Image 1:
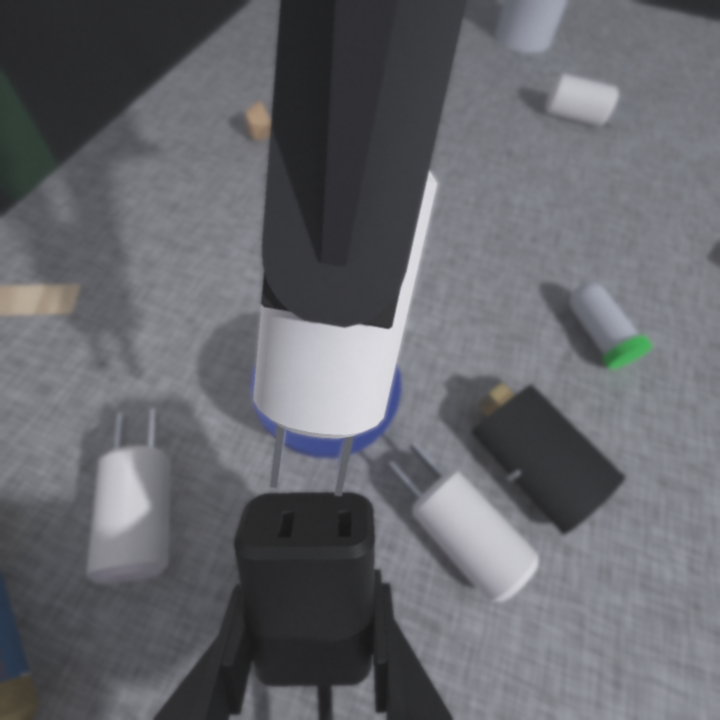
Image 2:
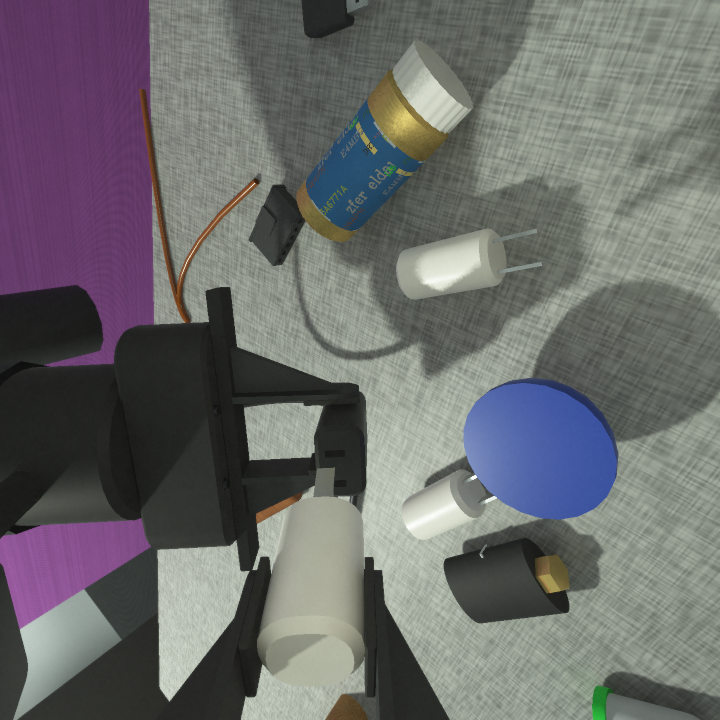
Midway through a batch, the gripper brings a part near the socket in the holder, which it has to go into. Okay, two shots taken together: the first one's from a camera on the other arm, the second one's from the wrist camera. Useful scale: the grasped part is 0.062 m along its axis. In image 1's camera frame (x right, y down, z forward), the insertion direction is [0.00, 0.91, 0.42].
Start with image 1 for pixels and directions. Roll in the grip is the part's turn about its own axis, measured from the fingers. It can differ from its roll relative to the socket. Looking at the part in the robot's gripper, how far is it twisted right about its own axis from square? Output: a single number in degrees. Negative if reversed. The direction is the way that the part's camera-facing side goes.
4
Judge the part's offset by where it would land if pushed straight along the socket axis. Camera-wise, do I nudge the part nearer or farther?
farther
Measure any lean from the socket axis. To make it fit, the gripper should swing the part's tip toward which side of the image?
Right
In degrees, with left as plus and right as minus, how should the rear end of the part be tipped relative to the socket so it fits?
+10°
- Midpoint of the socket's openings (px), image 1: (315, 523)
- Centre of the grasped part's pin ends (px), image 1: (307, 482)
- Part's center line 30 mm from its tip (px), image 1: (328, 347)
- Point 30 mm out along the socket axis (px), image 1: (309, 405)
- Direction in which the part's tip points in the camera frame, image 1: [-0.17, 0.90, 0.40]
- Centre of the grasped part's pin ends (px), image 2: (327, 483)
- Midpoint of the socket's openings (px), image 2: (335, 468)
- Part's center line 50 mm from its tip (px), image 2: (314, 613)
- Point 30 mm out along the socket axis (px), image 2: (328, 513)
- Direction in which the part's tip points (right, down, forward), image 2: [0.00, -0.40, 0.92]
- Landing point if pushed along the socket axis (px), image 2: (331, 466)
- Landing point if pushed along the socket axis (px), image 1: (310, 529)
